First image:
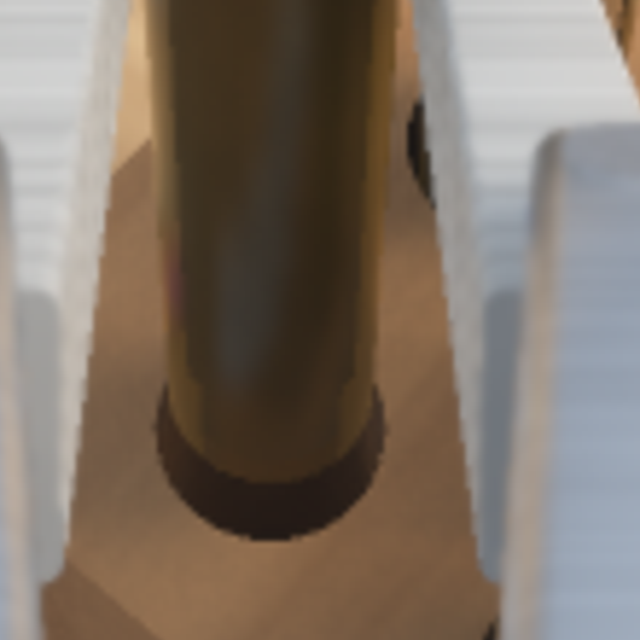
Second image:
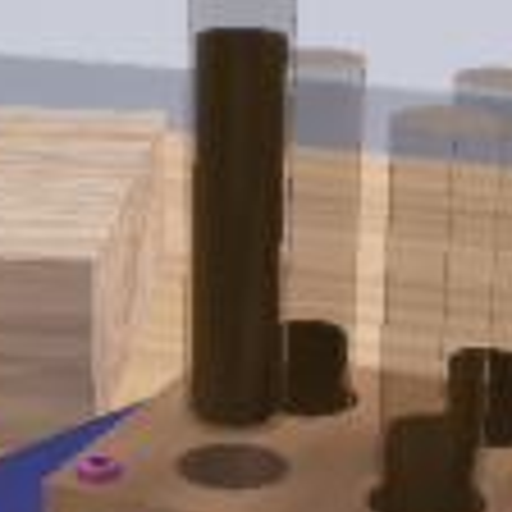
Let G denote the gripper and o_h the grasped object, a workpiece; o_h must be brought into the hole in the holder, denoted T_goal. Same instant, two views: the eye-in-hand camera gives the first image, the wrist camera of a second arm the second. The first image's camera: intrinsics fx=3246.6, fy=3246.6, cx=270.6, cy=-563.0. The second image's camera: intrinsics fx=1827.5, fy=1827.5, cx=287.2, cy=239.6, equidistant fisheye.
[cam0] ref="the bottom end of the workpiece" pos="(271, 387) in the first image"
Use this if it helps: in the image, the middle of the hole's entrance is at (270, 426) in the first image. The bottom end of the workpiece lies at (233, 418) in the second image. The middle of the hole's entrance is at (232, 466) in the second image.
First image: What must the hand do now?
It's lined up and straight, so slide it straight in.
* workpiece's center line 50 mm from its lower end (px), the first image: (271, 30)
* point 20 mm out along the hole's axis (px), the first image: (270, 306)
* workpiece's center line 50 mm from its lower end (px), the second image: (241, 51)
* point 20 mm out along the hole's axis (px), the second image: (235, 327)
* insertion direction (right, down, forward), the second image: [-0.03, 0.96, 0.29]
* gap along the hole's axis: 7.0 mm
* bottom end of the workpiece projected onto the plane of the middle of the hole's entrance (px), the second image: (233, 466)
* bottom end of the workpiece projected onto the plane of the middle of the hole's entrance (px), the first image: (271, 427)
